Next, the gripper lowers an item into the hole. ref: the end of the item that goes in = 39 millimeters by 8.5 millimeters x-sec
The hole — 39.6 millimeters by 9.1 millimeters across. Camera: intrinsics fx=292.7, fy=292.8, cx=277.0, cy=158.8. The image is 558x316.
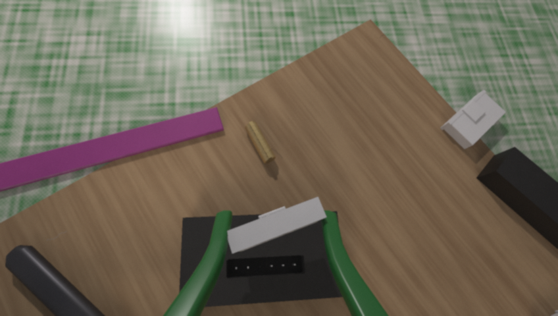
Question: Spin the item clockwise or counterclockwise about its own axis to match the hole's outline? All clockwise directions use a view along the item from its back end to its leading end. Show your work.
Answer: Across its leading end, its midline runs from [237, 242] to [314, 213]
Matched to the hole, that would run from [235, 230] to [317, 225]
So it's rolled about 17° counterclockwise
Final answer: Clockwise

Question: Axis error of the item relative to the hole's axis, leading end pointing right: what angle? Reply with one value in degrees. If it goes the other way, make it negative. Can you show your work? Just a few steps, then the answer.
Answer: Leading end at [276, 227]
20 mm back along its center line: [276, 224]
If it were straight, that would be at [280, 223]
The difference has a component of 4.2 px left
At about 2.44 px/mm, that's 4.2 / 2.44 = 1.7 mm
Its back end leans asin(1.7 / 20) = 5° that way, so its leading end points right
Final answer: 5

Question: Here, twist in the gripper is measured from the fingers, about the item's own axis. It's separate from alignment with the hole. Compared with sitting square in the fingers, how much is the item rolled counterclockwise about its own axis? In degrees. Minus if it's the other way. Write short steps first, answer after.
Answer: Across its leading end, its midline runs from [237, 242] to [314, 213]
Square in the fingers, that would run from [235, 227] to [317, 227]
So it's rolled about 20° counterclockwise
Final answer: 20

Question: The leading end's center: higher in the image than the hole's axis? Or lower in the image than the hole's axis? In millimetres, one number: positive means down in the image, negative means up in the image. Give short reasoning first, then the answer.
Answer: Leading end at [276, 227], hole at [265, 266]
Gap along the axis ≈ 15.9 mm
Pushed straight in, it lands at [273, 230]
Its miss has a component of 35.9 px up in the image
Scale that way ≈ 2.03 px/mm
Offset = 35.9 / 2.03 = 17.7 mm
Final answer: -17.7
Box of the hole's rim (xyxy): [226, 254, 305, 278]
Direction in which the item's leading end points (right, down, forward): [0.00, 0.29, 0.96]
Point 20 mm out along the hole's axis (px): [268, 268]
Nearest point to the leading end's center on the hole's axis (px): [267, 267]
